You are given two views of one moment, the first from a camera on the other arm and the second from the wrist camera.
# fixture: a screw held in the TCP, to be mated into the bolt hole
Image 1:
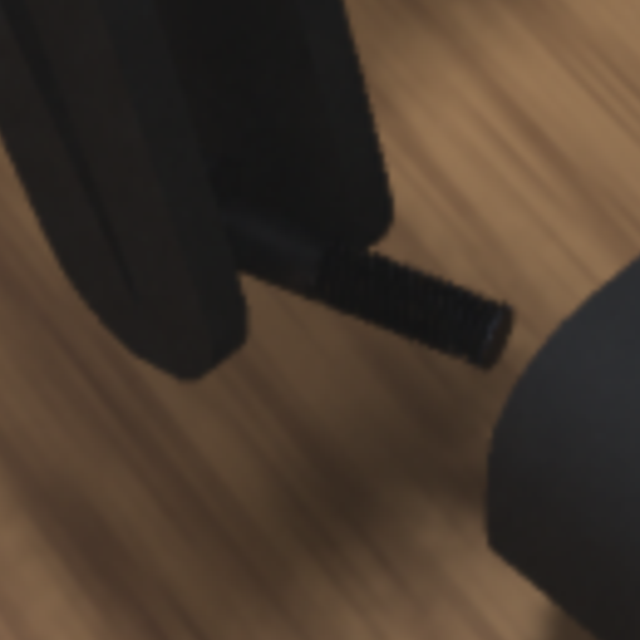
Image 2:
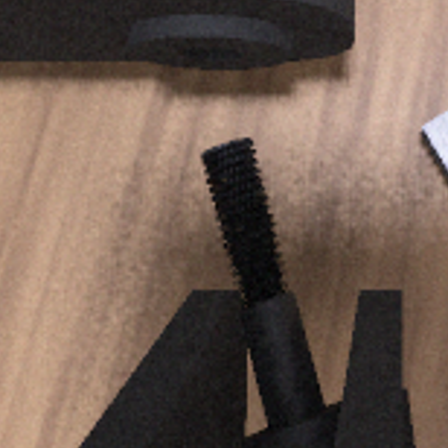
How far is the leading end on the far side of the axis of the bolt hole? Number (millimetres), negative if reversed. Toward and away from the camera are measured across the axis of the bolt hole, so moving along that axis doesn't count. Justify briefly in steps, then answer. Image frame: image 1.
Image 1: leading end at [500, 338], bolt hole at [600, 371]
Image 2: leading end at [226, 146], bolt hole at [210, 54]
Let g be the gap along the axis, d the offset away from image 1's camera, and s the offset downward in image 1
s ≈ 2.9 mm
In image 1 it looks 8.0 mm out along the axis: 0.93 g - 0.38 d = 8.0
In image 2 it looks 9.5 mm out along the axis: 0.98 g + 0.19 d + 0.06 s = 9.5
Solving: g = 9.2 mm, d = 1.5 mm
So: 1.5
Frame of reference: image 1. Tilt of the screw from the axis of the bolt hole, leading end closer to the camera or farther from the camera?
Farther
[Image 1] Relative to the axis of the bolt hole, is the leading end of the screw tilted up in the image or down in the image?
Up
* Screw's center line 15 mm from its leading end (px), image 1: [336, 273]
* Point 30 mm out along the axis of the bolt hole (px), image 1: [338, 165]
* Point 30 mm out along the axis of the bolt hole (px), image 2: [189, 365]
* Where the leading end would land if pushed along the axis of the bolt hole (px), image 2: [231, 59]
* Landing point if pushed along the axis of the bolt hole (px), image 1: [583, 404]
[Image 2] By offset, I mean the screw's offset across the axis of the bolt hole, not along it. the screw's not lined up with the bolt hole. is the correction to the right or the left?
to the left
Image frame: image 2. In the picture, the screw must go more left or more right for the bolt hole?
More left
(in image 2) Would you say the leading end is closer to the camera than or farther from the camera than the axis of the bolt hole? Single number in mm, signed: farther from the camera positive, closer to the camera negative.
2.4
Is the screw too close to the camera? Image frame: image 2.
No.
